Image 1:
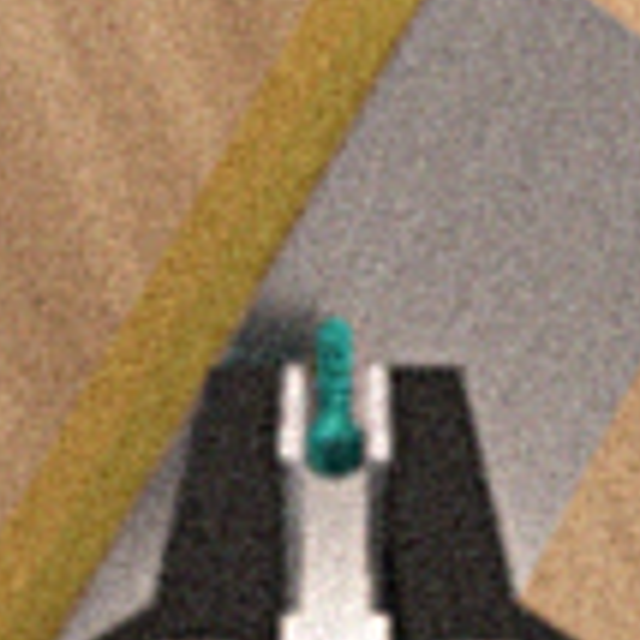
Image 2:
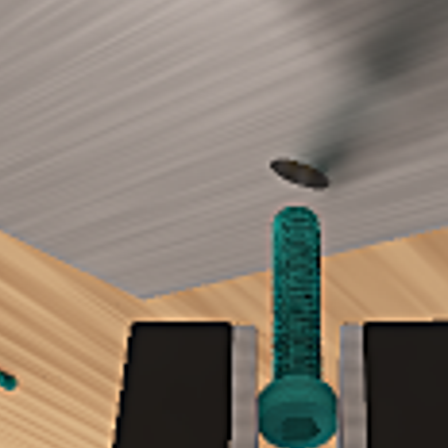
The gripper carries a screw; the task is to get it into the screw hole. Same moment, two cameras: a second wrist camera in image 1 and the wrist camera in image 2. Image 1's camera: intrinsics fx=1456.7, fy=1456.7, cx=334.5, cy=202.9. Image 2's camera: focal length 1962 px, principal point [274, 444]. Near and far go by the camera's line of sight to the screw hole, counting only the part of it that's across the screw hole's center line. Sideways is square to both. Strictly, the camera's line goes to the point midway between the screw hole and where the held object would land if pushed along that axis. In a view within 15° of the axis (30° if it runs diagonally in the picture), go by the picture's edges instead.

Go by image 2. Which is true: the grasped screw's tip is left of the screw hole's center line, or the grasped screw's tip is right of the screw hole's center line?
Right

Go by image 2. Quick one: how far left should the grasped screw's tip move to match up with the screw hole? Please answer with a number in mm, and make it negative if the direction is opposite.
1.0

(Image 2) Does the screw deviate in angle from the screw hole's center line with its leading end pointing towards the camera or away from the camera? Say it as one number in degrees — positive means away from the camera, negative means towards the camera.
28

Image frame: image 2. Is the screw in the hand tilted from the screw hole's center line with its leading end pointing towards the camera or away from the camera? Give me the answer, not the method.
Away

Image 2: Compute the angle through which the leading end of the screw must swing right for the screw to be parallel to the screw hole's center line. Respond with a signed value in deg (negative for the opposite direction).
14

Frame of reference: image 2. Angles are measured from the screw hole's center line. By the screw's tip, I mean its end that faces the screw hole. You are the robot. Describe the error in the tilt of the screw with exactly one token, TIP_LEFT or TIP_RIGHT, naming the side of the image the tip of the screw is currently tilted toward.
TIP_LEFT

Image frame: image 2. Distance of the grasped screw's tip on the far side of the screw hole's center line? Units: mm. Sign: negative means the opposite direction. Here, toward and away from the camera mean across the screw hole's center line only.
4.3

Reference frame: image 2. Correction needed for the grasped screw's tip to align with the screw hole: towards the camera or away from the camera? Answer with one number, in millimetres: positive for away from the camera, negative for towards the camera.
-4.3
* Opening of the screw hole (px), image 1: [332, 366]
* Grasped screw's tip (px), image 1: [334, 331]
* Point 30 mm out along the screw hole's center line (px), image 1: [433, 412]
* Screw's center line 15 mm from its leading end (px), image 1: [334, 410]
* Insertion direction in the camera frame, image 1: [-0.32, -0.04, 0.95]
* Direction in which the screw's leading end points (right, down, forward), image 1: [0.00, -0.47, 0.88]
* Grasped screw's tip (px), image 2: [296, 221]
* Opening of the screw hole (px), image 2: [300, 174]
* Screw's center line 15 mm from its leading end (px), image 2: [297, 353]
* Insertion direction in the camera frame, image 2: [0.32, -0.92, 0.22]
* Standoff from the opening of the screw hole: 2.5 mm
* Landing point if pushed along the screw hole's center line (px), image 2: [305, 194]
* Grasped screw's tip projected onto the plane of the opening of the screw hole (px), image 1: [327, 328]
